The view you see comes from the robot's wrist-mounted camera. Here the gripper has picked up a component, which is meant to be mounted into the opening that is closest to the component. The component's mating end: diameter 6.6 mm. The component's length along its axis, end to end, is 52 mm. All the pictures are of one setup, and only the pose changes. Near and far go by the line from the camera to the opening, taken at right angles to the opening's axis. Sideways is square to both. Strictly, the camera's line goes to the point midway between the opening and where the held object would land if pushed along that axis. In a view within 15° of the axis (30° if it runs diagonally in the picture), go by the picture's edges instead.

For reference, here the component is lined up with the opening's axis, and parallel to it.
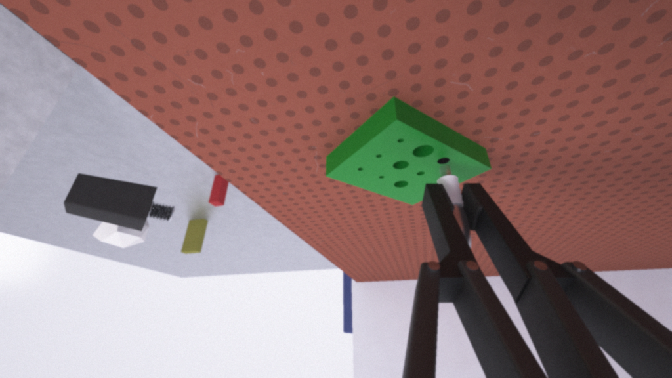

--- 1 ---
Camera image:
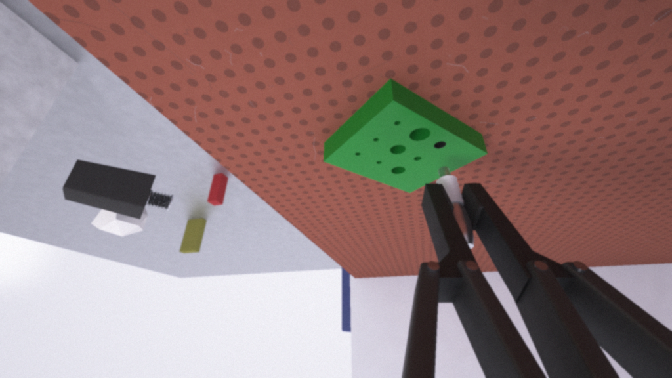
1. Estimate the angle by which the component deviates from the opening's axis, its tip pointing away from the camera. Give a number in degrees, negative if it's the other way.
6
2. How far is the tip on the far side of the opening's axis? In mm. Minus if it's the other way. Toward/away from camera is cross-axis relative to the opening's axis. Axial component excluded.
5.7
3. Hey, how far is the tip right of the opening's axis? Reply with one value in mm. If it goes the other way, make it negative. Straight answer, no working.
-0.9
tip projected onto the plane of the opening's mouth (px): (439, 150)
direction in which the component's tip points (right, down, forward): [0.00, -0.82, 0.58]
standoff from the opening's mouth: 14.9 mm

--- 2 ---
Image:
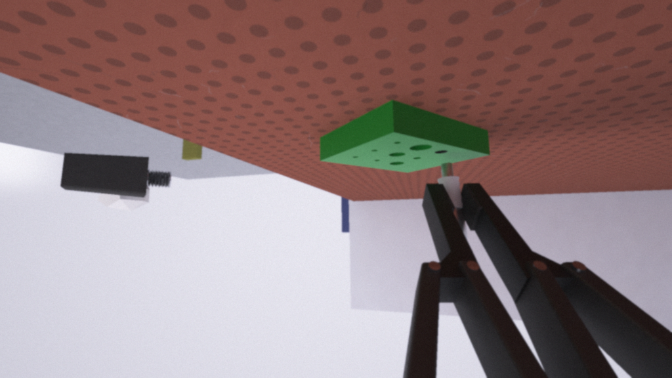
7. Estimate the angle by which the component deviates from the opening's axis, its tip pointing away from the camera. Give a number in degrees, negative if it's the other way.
3
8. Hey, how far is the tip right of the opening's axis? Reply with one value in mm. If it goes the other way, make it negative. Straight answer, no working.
2.5
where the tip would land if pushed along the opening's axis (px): (445, 151)
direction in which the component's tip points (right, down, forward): [-0.04, -0.98, 0.21]
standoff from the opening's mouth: 7.7 mm

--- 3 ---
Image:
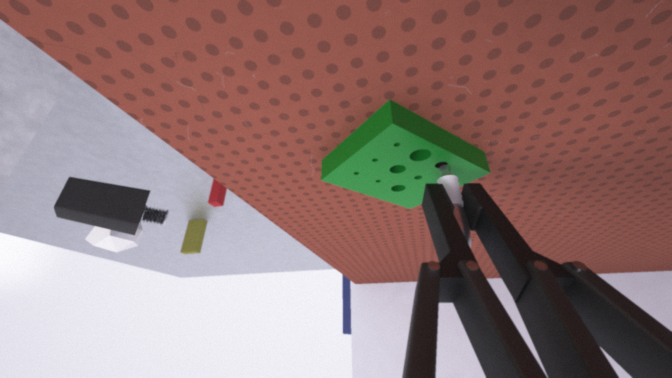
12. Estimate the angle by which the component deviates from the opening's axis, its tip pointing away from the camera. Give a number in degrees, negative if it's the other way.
0
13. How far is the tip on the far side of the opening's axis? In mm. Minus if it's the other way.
3.5
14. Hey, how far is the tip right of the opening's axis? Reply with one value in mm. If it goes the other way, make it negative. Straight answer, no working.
1.8
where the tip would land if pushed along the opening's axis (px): (444, 167)
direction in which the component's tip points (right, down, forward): [0.01, -0.88, 0.47]
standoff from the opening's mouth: 0.1 mm
